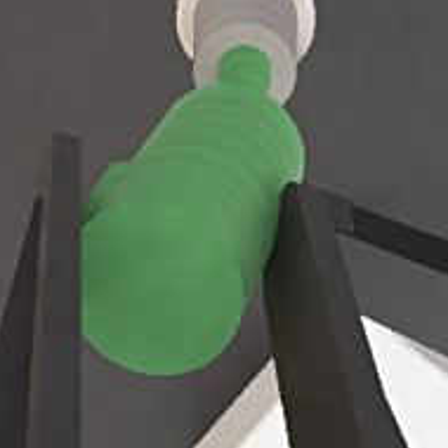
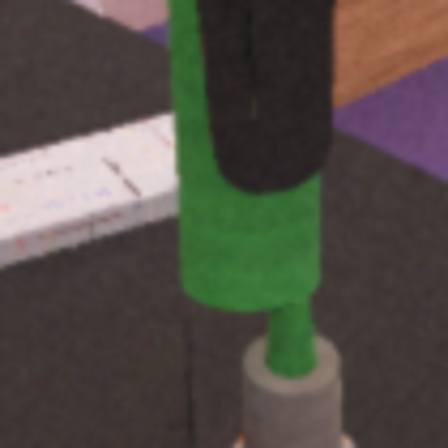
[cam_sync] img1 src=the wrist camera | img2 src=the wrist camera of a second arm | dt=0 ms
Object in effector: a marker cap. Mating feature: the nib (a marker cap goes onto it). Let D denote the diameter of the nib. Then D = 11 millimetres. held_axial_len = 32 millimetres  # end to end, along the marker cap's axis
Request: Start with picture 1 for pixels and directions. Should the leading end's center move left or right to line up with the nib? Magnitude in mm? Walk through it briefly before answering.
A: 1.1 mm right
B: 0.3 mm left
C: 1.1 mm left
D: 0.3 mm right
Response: Leading end at (230, 153), nib at (244, 110)
Gap along the axis ≈ 1.4 mm
Pushed straight on, it lands at (230, 147)
Its miss has a component of 12.5 px left
Scale that way ≈ 10.97 px/mm
Offset = 12.5 / 10.97 = 1.1 mm
=> A
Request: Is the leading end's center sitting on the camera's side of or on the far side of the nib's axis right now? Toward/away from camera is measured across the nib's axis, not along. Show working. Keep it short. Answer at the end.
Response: Picture 1: leading end at (230, 153), nib at (244, 110)
Picture 2: leading end at (250, 280), nib at (290, 287)
Let g be the gap along the axis, d the offset away from picture 1's camera, and s the offset to the right in picture 1
s ≈ -1.1 mm
In picture 1 it looks 4.0 mm out along the axis: 0.38 g + 0.93 d + 0.01 s = 4.0
In picture 2 it looks 0.8 mm out along the axis: 0.78 g - 0.26 d - 0.57 s = 0.8
Solving: g = 1.5 mm, d = 3.7 mm
=> Far side
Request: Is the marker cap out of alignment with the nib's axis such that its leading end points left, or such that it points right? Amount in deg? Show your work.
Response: Leading end at (230, 153)
30 mm back along its center line: (158, 278)
If it were straight, that would be at (224, 316)
The difference has a component of 67.4 px left
At about 13.46 px/mm, that's 67.4 / 13.46 = 5.0 mm
Its rear end leans asin(5.0 / 30) = 10° that way, so its leading end points right
=> 10° right
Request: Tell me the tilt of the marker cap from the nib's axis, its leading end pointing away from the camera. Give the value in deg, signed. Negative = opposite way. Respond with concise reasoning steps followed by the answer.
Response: Leading end at (230, 153)
30 mm back along its center line: (158, 278)
If it were straight, that would be at (224, 316)
The difference has a component of 31.2 px towards the camera
At about 12.11 px/mm, that's 31.2 / 12.11 = 2.6 mm
Its rear end leans asin(2.6 / 30) = 5° that way, so its leading end points away from the camera
=> 5
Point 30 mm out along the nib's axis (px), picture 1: (241, 262)
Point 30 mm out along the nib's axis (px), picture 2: (284, 13)
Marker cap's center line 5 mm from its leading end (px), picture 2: (249, 234)
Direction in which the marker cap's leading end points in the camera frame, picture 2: [0.06, 0.90, 0.44]
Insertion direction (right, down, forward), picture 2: [0.08, 0.80, 0.60]
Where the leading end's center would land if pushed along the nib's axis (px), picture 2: (250, 291)
